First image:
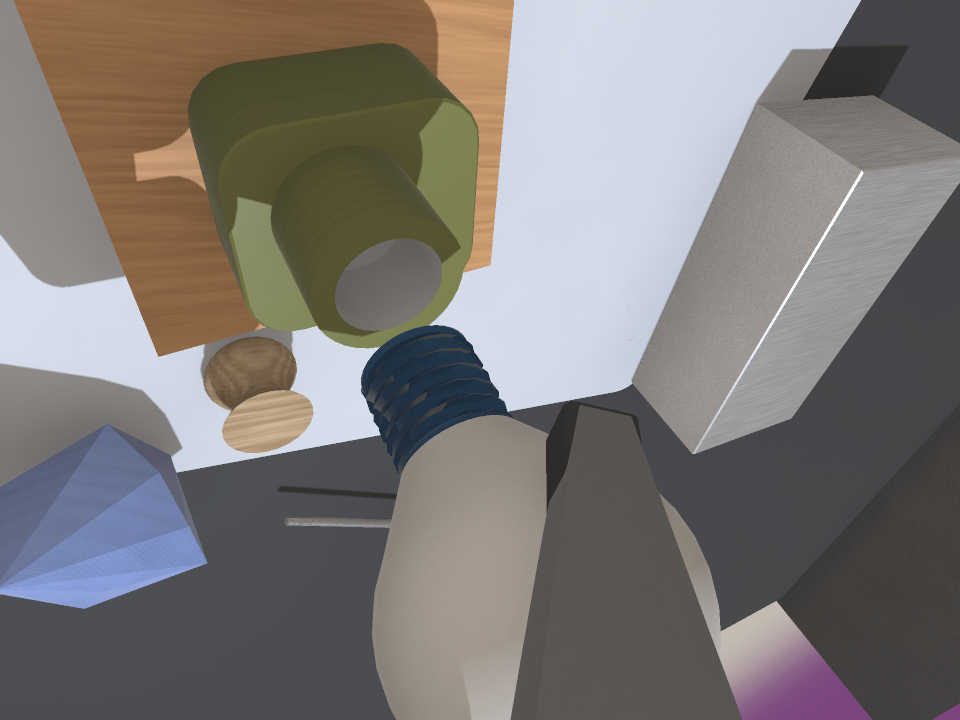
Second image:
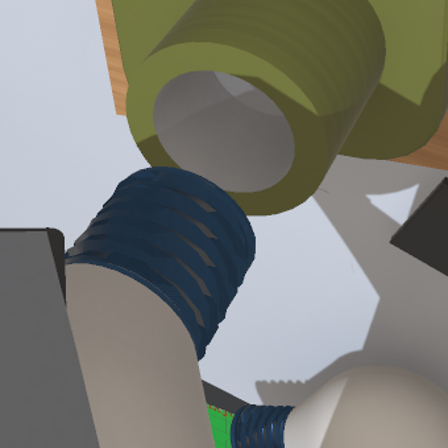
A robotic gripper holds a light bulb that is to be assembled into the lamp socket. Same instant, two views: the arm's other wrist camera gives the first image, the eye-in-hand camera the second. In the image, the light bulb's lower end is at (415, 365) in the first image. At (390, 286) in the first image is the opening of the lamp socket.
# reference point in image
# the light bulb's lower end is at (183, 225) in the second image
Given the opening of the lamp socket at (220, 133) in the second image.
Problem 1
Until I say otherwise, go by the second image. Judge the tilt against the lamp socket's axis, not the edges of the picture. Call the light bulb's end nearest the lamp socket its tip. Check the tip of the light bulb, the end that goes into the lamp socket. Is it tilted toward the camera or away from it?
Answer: Away from it
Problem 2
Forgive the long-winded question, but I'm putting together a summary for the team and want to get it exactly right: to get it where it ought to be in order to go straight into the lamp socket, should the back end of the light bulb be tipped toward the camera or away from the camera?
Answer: Away
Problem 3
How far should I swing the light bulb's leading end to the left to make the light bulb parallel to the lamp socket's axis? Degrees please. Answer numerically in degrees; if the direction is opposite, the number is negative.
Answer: -1
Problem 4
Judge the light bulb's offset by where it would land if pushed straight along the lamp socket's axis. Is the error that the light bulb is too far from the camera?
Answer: No
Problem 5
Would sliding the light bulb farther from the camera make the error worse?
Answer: No
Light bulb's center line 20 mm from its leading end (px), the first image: (472, 478)
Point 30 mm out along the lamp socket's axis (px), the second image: (102, 300)
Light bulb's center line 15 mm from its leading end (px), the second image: (123, 317)
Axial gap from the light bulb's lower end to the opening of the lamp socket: 16.9 mm
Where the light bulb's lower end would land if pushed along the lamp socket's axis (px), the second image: (244, 136)
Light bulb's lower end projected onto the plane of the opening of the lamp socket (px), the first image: (372, 292)
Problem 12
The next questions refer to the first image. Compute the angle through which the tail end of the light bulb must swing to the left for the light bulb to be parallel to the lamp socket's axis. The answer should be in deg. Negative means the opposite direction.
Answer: -3
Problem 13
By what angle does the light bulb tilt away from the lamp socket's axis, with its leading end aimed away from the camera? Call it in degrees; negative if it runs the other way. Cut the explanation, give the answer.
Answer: -1
